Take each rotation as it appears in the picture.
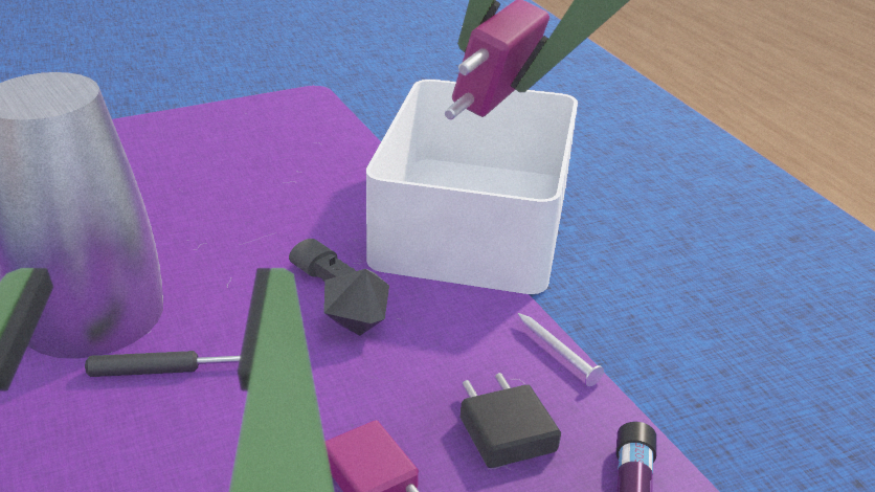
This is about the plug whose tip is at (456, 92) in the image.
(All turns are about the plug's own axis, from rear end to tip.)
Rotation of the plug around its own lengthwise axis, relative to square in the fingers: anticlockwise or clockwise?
Anticlockwise
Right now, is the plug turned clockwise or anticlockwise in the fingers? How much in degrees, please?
Anticlockwise, 12°
